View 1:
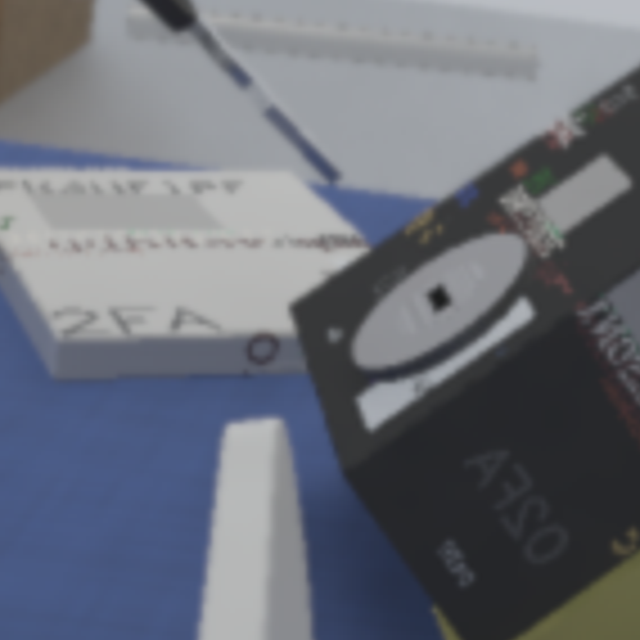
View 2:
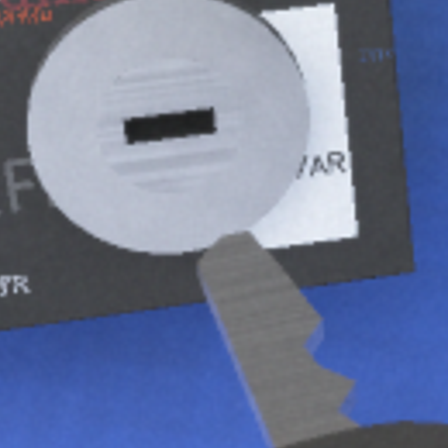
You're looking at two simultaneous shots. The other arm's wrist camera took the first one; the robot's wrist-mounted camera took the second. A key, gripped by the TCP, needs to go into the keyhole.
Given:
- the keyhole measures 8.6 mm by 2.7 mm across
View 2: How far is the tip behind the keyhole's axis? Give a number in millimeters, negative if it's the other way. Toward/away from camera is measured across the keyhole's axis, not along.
+1.9
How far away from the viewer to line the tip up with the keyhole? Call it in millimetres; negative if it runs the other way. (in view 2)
-1.9
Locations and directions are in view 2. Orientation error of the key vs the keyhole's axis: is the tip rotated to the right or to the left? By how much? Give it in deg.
Left, 9°
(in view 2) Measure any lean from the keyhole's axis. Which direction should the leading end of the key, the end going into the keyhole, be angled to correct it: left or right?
right
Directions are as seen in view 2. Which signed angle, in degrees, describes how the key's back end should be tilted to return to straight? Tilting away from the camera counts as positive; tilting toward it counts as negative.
-7°
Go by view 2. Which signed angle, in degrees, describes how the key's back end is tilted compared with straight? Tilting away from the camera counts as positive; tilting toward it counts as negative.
+7°
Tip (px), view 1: (335, 177)
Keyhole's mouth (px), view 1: (439, 298)
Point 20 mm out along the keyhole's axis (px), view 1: (356, 178)
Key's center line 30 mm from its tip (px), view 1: (183, 12)
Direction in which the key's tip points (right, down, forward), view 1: [0.56, 0.72, 0.41]
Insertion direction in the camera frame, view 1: [0.51, 0.82, 0.25]
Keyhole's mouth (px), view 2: (170, 125)
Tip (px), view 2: (235, 242)
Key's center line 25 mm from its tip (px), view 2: (312, 412)
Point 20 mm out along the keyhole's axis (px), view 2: (177, 214)
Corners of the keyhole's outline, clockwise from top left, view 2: (122, 118), (213, 107), (216, 132), (126, 144)
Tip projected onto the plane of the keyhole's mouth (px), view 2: (221, 138)
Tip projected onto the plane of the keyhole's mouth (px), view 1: (432, 319)
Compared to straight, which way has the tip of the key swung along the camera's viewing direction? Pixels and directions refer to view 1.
Away from the camera
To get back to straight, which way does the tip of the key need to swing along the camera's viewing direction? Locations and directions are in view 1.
Toward the camera
